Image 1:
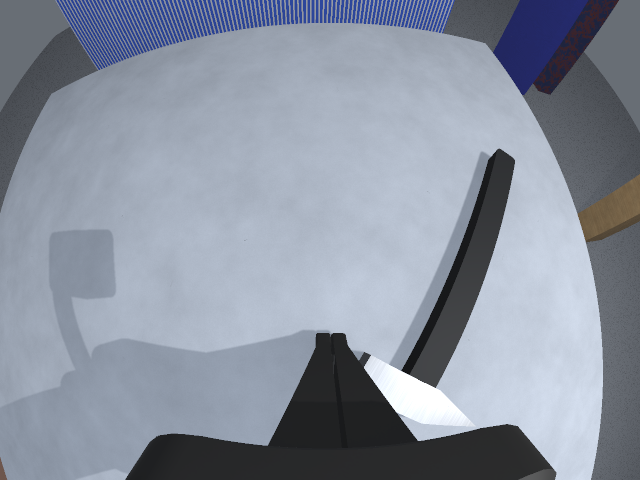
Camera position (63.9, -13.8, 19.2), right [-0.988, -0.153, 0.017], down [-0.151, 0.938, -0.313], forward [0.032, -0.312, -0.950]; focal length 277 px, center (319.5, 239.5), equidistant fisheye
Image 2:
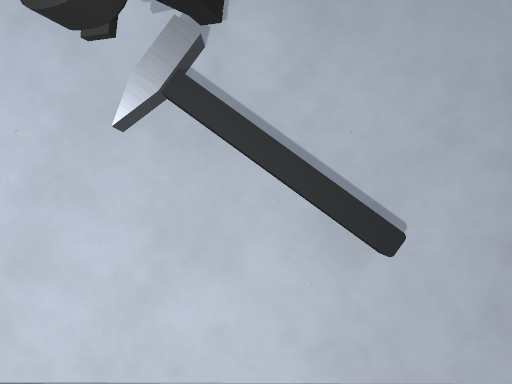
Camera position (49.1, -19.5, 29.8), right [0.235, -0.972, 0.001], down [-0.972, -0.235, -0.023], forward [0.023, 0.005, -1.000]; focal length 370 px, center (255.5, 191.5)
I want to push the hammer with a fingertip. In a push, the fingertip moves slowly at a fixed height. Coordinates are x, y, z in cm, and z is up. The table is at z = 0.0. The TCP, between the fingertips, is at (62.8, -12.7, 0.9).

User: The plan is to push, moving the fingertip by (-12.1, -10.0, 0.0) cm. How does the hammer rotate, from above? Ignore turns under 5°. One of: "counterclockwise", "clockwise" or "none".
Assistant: clockwise
